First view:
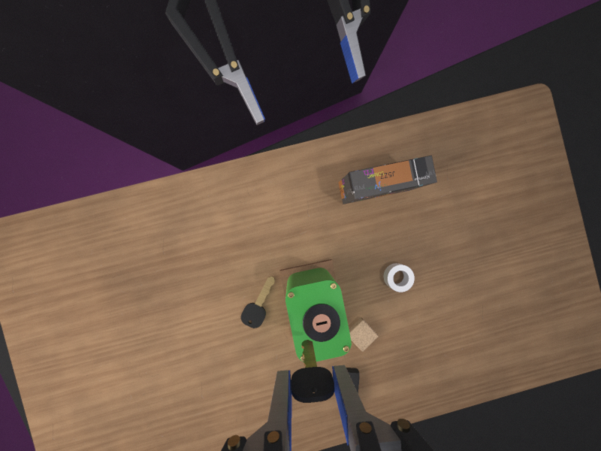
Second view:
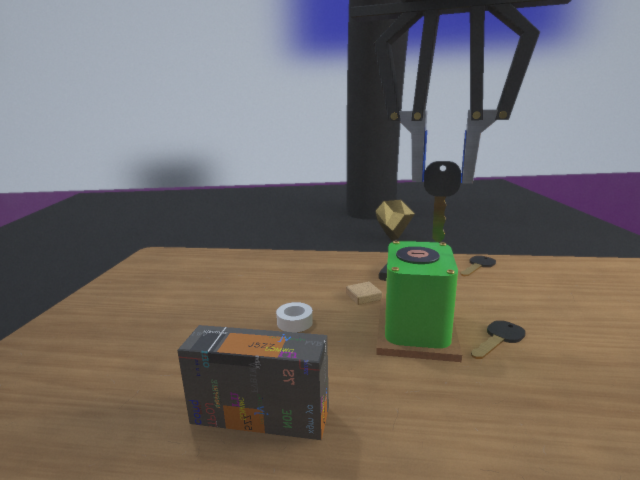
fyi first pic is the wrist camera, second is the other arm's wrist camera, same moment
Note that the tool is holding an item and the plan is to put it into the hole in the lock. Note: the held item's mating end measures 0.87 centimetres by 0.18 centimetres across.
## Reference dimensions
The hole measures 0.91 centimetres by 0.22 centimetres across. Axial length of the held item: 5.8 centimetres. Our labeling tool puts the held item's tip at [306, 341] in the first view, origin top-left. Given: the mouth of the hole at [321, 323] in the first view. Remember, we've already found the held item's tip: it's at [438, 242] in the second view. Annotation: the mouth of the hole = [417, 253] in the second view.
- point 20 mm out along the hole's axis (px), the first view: [325, 335]
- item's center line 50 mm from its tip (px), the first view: [313, 388]
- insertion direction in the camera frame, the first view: [-0.03, 0.00, 1.00]
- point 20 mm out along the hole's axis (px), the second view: [419, 226]
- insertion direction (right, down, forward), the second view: [0.03, 0.94, 0.33]
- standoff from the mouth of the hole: 0.65 cm
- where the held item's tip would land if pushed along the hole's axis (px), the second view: [437, 250]
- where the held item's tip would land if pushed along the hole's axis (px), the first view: [306, 336]
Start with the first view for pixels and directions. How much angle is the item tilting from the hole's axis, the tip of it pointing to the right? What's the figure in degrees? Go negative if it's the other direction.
-1
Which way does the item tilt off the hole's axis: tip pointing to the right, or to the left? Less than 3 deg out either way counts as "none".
none
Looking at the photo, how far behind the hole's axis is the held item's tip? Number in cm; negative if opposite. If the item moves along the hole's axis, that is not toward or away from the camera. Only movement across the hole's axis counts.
+0.82
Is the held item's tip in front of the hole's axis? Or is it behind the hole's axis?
behind
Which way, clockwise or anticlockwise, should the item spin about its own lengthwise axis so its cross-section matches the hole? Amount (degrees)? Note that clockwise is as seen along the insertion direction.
anticlockwise, 7 deg
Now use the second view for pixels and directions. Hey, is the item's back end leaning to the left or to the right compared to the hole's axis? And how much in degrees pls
left, 1 deg
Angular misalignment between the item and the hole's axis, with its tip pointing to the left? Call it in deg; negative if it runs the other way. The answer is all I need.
-1
